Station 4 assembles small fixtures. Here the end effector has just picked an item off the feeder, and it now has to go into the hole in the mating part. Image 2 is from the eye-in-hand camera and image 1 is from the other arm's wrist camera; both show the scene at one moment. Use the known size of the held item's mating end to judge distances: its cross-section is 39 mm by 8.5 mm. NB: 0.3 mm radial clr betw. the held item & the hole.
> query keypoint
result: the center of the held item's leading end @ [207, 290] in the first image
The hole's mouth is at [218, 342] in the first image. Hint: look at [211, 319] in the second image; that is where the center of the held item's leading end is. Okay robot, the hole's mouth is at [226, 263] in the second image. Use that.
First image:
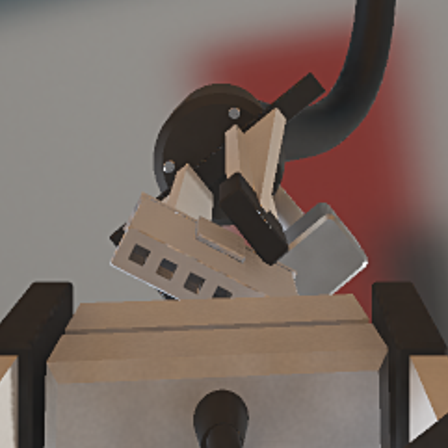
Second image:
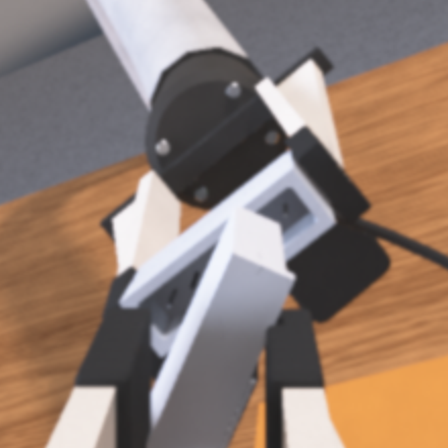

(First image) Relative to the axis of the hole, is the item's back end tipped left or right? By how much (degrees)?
right, 1°
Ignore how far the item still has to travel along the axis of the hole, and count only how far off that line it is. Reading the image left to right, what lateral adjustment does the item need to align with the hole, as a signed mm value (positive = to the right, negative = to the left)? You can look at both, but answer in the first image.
+2 mm
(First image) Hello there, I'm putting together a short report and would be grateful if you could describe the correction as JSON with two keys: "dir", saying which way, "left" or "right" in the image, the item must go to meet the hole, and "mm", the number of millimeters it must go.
{"dir": "right", "mm": 2}
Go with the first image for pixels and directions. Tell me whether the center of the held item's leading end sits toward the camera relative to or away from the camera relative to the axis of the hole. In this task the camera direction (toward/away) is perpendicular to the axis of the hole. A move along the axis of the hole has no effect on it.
toward
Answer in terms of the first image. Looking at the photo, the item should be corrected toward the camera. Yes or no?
No
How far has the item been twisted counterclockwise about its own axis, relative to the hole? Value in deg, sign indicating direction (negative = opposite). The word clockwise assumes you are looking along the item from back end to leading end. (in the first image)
+28
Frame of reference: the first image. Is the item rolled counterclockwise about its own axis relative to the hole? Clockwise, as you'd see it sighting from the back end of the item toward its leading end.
yes
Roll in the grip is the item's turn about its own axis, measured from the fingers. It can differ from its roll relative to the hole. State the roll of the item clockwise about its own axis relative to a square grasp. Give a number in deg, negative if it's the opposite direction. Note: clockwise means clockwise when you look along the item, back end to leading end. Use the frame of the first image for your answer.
+24
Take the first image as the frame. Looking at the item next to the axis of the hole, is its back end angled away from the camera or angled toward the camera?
toward
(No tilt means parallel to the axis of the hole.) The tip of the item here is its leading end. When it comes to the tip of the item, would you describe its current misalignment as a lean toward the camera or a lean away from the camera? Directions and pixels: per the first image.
Away
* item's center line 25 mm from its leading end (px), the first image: [210, 250]
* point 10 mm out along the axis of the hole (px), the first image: [218, 320]
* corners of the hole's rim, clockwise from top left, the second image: [135, 305], [290, 184], [318, 220], [163, 341]
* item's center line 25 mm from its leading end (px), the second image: [202, 400]
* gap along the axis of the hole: 22 mm
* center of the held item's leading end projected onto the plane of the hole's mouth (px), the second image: [223, 274]
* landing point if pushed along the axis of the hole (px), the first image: [207, 334]
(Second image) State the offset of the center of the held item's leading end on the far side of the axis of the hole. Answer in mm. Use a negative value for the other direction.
+2
